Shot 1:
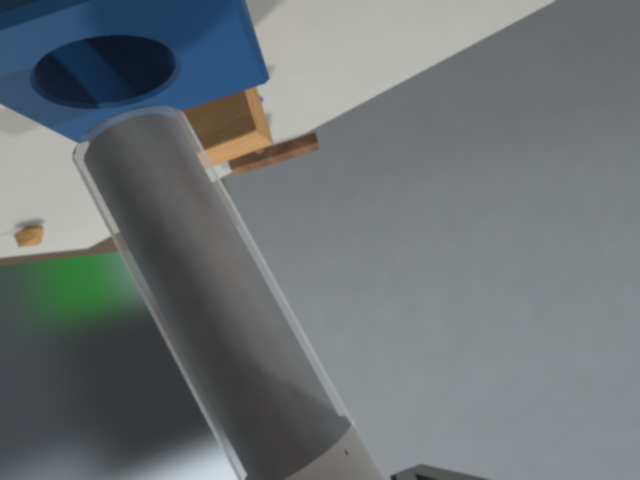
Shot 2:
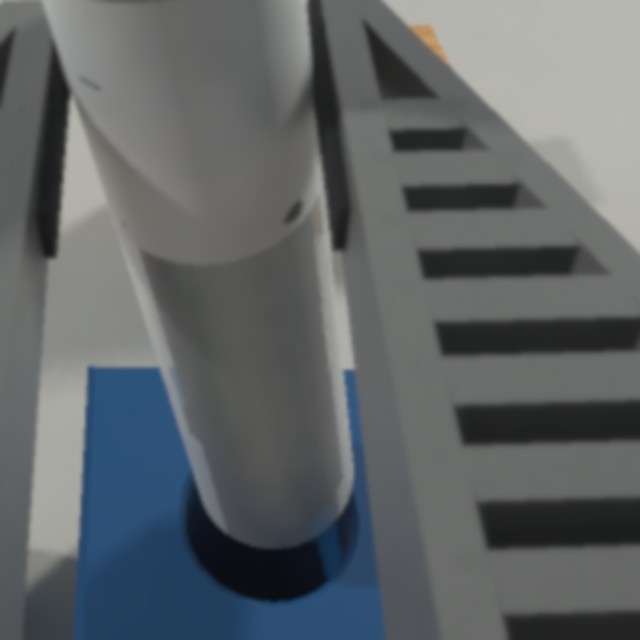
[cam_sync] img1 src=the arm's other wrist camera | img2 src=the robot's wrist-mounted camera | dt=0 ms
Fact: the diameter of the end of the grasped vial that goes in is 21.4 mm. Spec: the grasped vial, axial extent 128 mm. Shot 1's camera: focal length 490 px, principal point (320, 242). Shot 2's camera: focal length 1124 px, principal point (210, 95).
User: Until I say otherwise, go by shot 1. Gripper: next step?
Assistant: Tilt the grasped vial's tail end 11 deg to the left and 4 deg away from the viewer, pivoting on its tip. Then push it straight in.

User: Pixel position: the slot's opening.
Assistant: (110, 76)

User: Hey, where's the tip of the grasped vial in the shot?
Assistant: (129, 136)

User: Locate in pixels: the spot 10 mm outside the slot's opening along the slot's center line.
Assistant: (124, 126)

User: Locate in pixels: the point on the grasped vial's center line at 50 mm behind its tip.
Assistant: (259, 379)

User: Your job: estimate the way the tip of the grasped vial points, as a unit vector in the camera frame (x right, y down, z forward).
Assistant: [-0.49, -0.87, 0.09]

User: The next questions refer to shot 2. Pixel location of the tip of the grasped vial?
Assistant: (275, 474)

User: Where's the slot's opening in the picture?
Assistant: (269, 513)

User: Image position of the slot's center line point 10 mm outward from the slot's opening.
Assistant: (276, 482)

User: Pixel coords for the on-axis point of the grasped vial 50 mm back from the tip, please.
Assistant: (230, 258)

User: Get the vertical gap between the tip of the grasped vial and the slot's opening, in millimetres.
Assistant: 12.0 mm

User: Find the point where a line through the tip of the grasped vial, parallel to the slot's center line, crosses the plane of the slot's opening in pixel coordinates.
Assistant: (266, 513)

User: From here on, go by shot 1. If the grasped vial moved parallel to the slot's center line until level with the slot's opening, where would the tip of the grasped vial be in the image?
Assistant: (112, 76)
